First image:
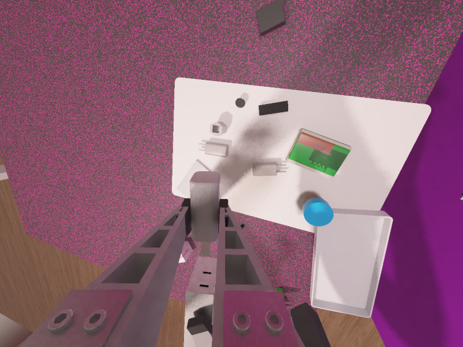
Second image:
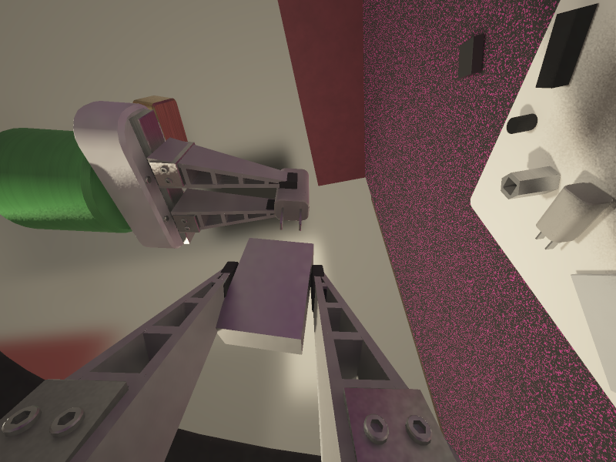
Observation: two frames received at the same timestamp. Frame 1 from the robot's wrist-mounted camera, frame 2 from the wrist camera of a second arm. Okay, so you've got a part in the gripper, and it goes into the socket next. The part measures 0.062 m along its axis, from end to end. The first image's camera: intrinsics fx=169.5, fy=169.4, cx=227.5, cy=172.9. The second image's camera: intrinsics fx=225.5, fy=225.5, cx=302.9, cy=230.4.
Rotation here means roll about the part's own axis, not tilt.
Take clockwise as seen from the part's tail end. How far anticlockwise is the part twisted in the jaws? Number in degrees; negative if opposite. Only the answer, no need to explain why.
0.0
